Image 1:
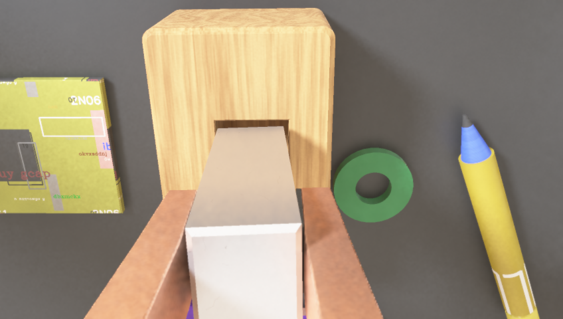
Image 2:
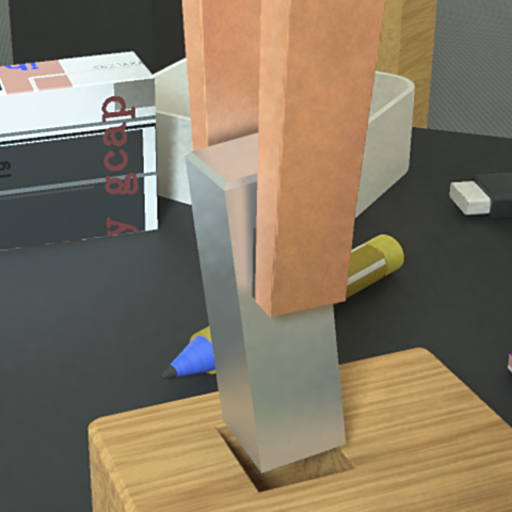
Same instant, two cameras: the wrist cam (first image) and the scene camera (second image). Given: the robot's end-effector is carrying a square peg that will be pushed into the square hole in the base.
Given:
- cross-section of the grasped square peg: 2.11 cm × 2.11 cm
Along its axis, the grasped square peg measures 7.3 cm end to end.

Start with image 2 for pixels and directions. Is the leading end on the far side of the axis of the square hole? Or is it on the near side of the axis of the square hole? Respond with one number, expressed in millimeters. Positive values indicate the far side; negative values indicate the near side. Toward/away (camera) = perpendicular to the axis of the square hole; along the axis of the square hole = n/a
-0.3
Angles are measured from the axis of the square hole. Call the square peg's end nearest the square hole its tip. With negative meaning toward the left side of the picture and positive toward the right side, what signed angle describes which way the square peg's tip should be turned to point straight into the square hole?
-7°
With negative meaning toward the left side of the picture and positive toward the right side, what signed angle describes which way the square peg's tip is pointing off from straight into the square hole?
+7°
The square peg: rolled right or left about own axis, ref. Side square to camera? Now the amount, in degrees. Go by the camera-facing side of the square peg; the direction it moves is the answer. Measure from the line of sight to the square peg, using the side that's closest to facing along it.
Right, 23°
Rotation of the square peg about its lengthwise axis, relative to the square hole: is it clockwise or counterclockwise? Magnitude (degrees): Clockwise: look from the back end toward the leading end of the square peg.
Counterclockwise, 1°
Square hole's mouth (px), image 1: (253, 154)
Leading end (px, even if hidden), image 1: (252, 157)
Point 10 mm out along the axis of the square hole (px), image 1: (251, 167)
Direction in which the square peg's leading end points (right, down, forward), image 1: [-0.04, -0.32, 0.95]
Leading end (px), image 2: (283, 435)
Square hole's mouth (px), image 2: (283, 446)
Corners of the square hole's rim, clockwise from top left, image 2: (216, 426), (305, 406), (355, 467), (259, 491)
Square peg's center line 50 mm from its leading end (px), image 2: (260, 250)
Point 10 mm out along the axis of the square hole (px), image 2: (284, 411)
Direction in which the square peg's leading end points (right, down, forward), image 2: [0.18, 0.92, 0.36]
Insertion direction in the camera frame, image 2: [0.06, 0.92, 0.38]
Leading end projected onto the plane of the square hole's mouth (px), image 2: (282, 447)
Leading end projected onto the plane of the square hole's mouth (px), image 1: (252, 153)
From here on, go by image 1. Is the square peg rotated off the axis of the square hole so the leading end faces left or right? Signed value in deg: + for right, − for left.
-2
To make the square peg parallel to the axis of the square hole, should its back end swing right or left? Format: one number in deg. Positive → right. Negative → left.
-2
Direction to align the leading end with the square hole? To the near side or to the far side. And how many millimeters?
Far side, 0.3 mm
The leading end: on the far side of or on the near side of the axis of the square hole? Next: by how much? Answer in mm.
Near side, 0.3 mm
